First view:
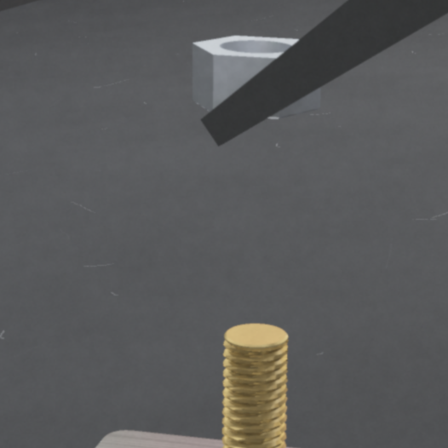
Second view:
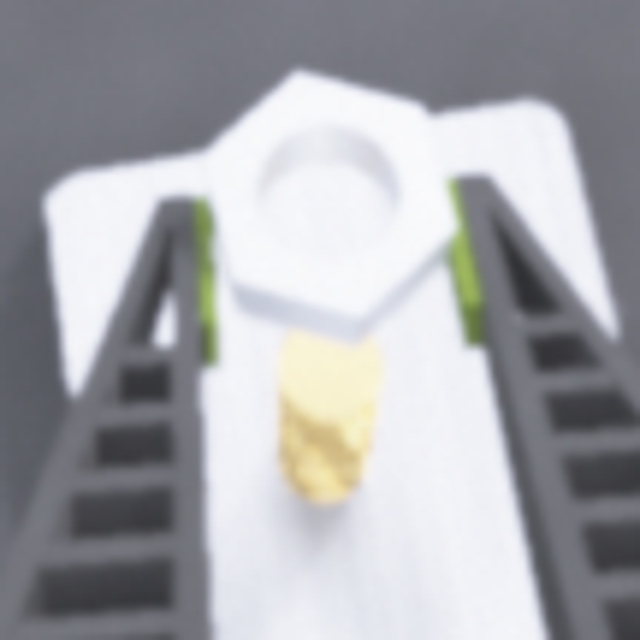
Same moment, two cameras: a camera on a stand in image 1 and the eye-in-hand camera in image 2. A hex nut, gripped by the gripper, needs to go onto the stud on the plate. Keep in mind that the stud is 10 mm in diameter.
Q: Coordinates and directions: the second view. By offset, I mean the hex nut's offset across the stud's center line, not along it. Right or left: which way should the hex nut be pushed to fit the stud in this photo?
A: It should be pushed to the right.
